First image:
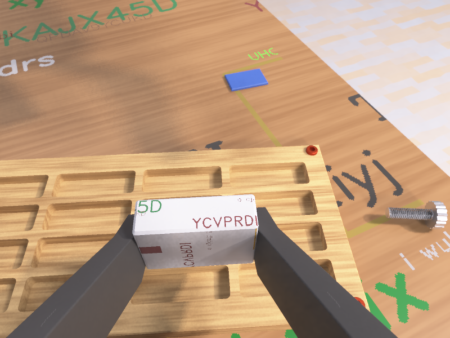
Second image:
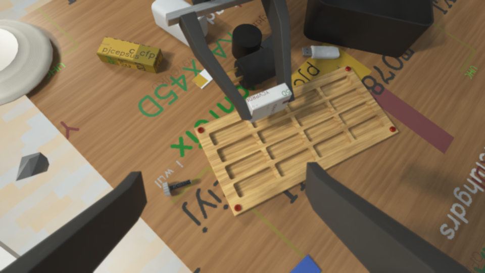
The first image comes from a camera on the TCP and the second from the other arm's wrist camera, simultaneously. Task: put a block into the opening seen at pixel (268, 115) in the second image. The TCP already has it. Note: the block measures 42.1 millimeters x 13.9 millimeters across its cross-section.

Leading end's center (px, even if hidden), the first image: [200, 251]
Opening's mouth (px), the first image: [180, 284]
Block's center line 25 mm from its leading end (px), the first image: [196, 219]
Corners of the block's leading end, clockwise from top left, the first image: [151, 240], [248, 235], [251, 262], [149, 268]
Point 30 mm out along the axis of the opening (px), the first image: [173, 253]
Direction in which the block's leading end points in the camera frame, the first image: [0.00, 0.62, 0.78]
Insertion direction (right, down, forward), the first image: [0.00, 0.64, 0.77]
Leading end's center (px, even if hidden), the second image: [265, 110]
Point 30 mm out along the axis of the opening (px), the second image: [273, 102]
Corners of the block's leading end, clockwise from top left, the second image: [245, 113], [279, 99], [284, 108], [250, 122]
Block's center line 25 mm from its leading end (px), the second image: [268, 98]
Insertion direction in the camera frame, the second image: [-0.08, 0.37, 0.93]
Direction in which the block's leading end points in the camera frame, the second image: [-0.07, 0.38, 0.92]
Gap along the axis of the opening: 25.1 mm
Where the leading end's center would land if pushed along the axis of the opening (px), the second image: [261, 120]
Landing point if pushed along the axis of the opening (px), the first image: [203, 276]

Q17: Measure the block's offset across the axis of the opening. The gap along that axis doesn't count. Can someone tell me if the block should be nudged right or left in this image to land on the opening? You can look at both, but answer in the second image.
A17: It should be nudged right.

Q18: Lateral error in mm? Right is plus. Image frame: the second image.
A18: -5.1 mm

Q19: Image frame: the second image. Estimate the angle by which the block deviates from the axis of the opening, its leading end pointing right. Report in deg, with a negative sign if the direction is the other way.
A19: 1

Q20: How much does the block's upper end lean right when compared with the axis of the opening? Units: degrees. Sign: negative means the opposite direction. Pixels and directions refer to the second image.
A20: -1

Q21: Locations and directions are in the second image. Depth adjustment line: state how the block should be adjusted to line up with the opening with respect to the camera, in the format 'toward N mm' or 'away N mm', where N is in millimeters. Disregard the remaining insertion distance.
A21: away 9.4 mm

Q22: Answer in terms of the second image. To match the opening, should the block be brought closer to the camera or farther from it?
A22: Farther
